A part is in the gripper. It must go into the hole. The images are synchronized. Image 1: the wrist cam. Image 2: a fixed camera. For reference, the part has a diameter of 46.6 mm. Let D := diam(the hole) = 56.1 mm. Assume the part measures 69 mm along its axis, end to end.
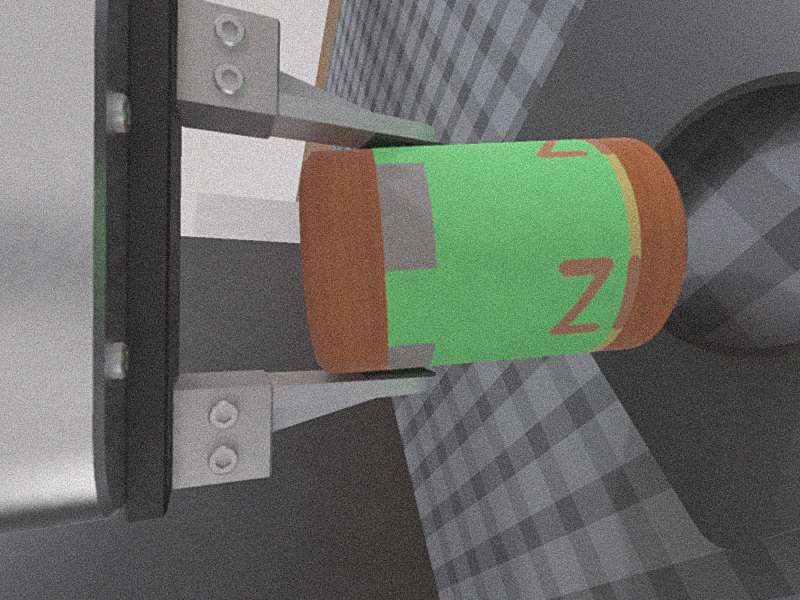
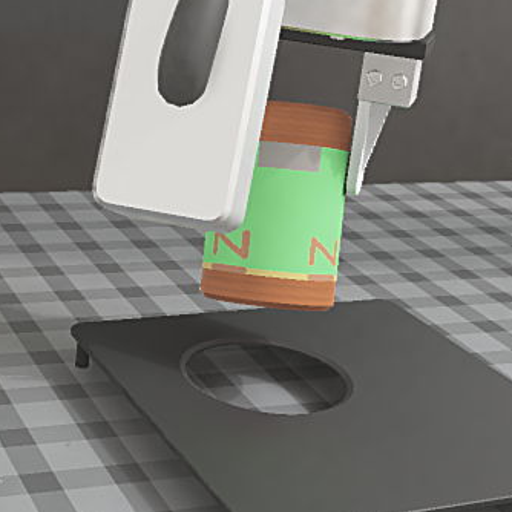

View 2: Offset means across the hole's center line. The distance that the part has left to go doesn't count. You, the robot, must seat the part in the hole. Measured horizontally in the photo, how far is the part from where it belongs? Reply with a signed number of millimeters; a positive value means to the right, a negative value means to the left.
-4 mm

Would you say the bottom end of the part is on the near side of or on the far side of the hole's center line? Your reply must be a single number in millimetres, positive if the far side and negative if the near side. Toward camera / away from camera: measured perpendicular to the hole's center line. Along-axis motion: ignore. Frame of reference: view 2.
13

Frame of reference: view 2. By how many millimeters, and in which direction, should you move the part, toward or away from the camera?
13 mm toward the camera

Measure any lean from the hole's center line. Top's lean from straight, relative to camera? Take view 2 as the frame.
17.8° away from the camera.

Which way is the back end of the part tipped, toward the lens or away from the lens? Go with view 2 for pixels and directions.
Away from the lens

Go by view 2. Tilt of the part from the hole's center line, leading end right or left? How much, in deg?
Right, 2.2°

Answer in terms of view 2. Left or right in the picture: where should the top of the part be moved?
Right
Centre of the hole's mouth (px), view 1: (735, 220)
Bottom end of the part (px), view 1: (620, 245)
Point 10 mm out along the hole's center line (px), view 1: (704, 217)
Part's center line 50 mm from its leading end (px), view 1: (402, 260)
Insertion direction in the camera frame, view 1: [0.93, 0.01, 0.38]
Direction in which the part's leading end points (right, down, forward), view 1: [0.99, -0.07, 0.08]
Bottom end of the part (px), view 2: (265, 303)
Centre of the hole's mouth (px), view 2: (266, 373)
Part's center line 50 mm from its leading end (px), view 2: (280, 161)
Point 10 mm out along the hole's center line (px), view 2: (270, 347)
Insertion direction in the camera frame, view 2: [-0.08, 0.95, 0.31]
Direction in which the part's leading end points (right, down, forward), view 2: [-0.10, 0.99, 0.00]
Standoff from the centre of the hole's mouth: 21 mm
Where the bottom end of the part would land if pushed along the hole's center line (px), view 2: (258, 357)
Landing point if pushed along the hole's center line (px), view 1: (682, 250)
